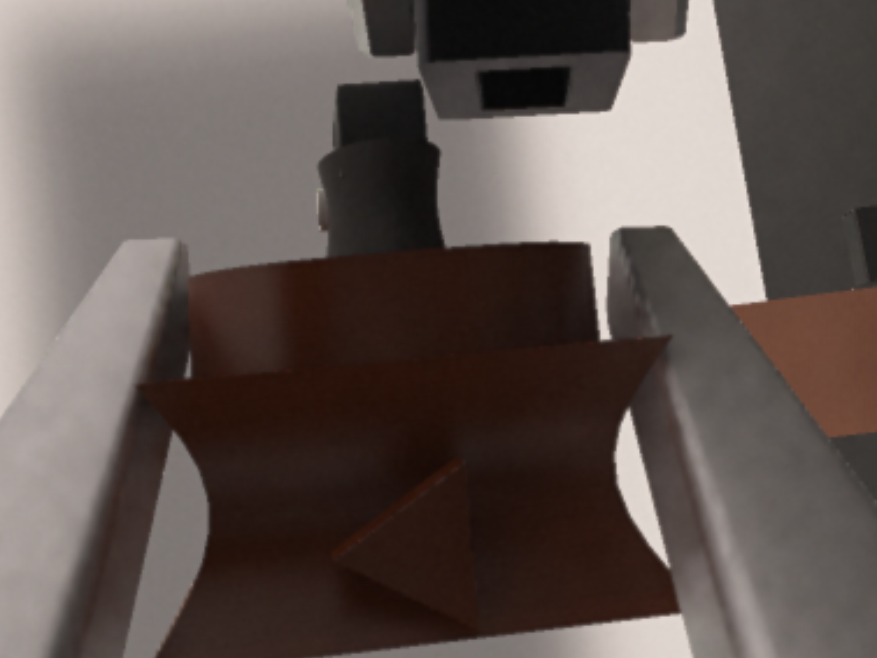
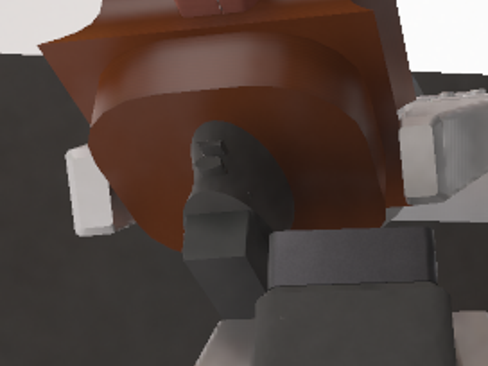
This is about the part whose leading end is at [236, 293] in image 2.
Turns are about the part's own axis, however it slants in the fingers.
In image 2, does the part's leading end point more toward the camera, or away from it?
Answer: toward
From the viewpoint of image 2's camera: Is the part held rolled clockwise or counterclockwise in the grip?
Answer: counterclockwise
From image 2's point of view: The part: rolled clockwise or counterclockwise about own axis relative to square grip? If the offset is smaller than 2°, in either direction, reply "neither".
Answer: counterclockwise
